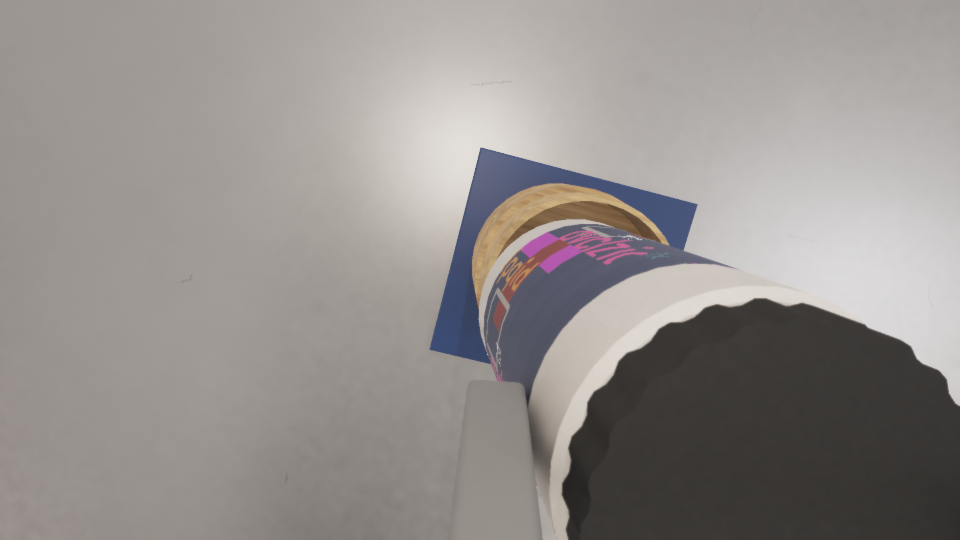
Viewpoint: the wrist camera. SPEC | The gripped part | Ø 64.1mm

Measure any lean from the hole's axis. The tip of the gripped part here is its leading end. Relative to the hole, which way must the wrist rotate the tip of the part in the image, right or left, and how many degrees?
Right, 3 degrees
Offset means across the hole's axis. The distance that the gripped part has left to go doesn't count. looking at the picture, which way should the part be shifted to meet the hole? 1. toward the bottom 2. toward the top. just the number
2
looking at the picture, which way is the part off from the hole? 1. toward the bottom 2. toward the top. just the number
1
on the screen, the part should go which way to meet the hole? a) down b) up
b
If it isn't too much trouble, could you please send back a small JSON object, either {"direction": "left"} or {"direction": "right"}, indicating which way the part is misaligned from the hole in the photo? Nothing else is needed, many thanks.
{"direction": "left"}
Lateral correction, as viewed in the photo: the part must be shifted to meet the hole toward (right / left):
Right
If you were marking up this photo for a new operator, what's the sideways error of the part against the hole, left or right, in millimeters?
Left, 4.4 mm
